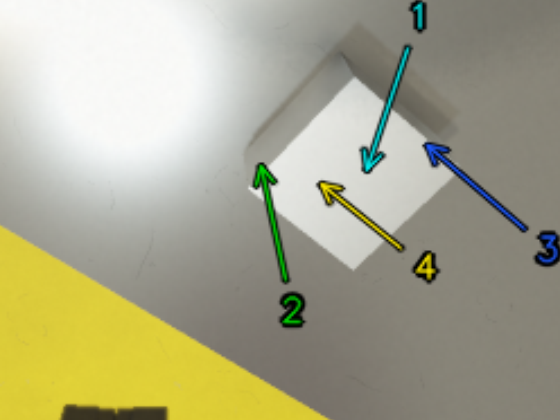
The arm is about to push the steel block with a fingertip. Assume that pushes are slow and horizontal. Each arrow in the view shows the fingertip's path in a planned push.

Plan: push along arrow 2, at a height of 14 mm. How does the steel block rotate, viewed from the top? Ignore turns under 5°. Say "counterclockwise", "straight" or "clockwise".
clockwise
